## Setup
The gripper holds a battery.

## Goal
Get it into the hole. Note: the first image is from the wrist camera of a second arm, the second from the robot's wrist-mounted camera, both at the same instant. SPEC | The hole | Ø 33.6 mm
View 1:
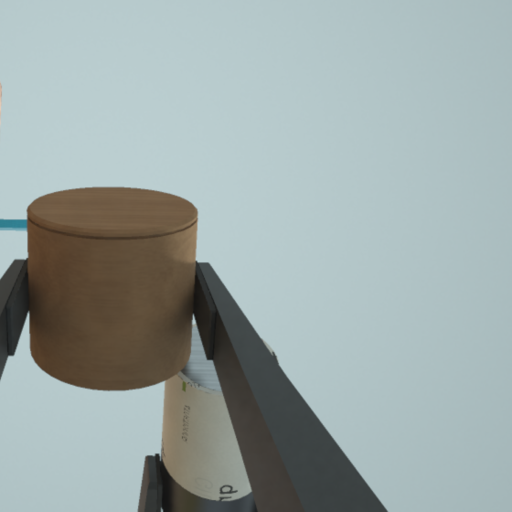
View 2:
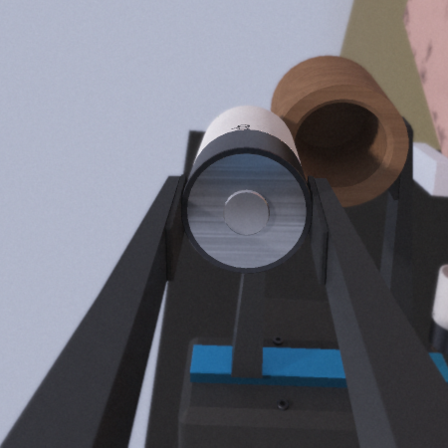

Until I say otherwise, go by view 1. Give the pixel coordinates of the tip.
[221, 355]
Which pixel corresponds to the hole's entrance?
[110, 342]
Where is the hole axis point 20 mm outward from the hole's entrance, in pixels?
[109, 401]
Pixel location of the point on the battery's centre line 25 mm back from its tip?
[215, 418]
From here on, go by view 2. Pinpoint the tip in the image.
[248, 150]
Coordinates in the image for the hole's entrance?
[341, 148]
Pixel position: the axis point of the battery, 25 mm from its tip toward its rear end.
[247, 170]
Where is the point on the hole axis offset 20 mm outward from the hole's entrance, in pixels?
[350, 172]
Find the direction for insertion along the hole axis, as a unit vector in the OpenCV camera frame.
[0.03, -0.30, 0.95]
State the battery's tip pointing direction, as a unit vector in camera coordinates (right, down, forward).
[0.04, -0.14, 0.99]
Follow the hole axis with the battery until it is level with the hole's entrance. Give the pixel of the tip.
[248, 147]
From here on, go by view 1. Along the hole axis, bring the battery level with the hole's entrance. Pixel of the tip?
[222, 345]
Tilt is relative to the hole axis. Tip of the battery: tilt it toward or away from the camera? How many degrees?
Away, 9°
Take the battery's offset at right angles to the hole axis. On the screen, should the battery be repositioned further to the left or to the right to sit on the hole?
It should be repositioned further to the left.
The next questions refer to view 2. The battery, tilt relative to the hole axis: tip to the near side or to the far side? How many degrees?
9° to the far side
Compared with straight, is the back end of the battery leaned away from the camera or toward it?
Toward the camera
